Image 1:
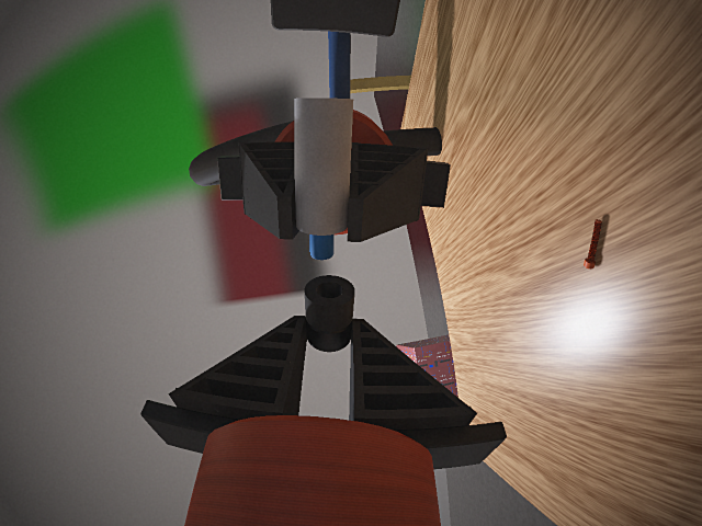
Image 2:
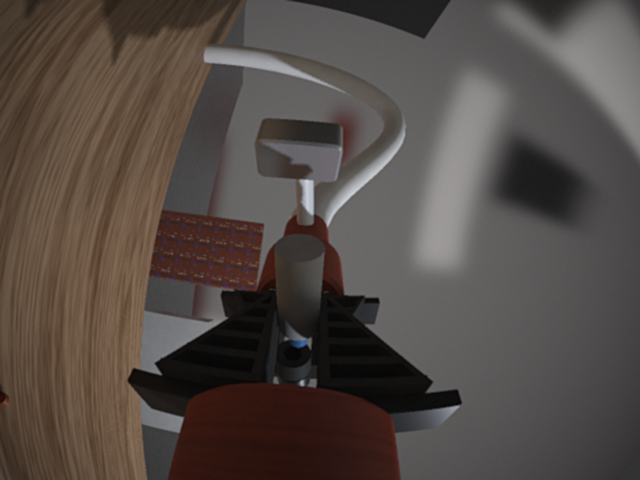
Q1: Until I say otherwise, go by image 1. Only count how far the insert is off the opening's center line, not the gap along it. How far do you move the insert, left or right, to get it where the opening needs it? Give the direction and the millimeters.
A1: 2.7 mm right

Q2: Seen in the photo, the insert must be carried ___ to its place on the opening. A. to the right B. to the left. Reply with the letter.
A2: A

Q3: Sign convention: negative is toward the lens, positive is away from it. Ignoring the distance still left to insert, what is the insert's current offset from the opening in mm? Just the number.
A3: 2.6

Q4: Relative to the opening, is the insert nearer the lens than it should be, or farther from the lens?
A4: Farther

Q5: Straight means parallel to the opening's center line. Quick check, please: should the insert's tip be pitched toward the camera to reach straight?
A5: No

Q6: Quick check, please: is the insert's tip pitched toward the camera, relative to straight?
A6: Yes

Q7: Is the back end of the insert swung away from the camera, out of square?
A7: Yes
